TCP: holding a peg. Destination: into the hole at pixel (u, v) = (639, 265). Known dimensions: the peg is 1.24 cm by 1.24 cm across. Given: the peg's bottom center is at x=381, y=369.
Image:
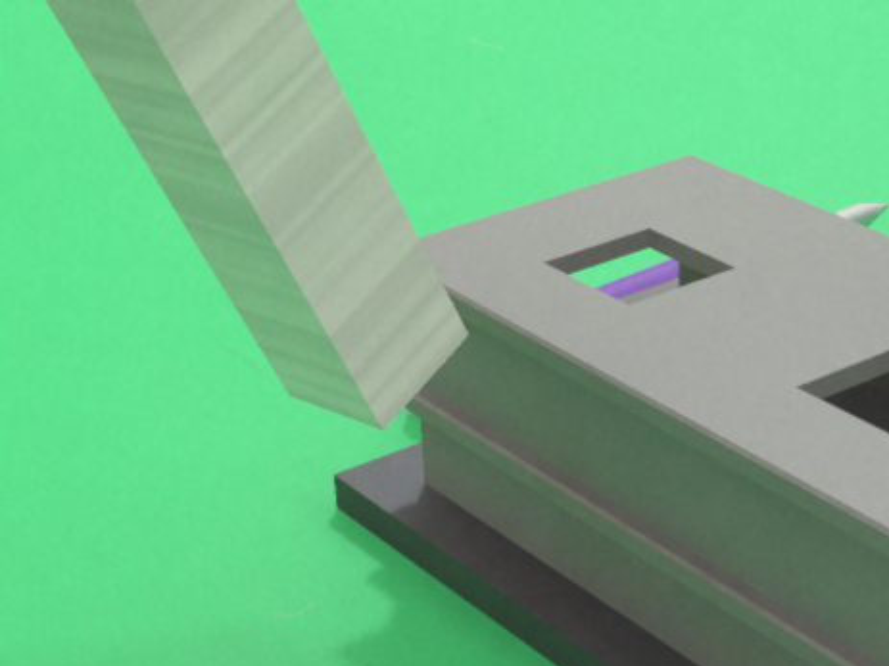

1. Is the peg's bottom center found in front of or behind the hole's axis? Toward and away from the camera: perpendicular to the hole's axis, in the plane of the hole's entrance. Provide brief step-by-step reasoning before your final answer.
Bottom at x=381, y=369, hole at x=639, y=265
Gap along the axis ≈ 2.7 mm
Pushed straight in, it lands at x=383, y=396
Its miss has a component of 119.5 px toward the viewer
Scale that way ≈ 4.35 px/mm
Offset = 119.5 / 4.35 = 27.5 mm
So: In front

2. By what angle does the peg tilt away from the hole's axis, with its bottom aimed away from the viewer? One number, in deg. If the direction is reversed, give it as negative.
16

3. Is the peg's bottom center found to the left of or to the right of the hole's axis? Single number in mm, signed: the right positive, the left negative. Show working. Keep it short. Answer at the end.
Bottom at x=381, y=369, hole at x=639, y=265
Gap along the axis ≈ 2.7 mm
Pushed straight in, it lands at x=383, y=396
Its miss has a component of 260.9 px to the left
Scale that way ≈ 10.29 px/mm
Offset = 260.9 / 10.29 = 25.4 mm
So: -25.4

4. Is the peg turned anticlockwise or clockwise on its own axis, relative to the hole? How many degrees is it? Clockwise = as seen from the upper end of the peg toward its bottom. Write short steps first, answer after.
Across its bottom, its midline runs from x=342, y=412 to x=418, y=327
Matched to the hole, that would run from x=334, y=408 to x=426, y=331
So it's rolled about 11° anticlockwise
So: 11° anticlockwise

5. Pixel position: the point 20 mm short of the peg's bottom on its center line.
x=288, y=206

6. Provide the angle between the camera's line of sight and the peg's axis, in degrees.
52

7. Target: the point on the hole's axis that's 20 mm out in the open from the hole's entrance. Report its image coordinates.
x=636, y=78

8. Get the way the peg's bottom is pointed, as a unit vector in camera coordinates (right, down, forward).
[0.31, 0.66, 0.68]

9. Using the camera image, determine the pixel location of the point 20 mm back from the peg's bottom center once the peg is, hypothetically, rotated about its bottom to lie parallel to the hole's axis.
x=364, y=161
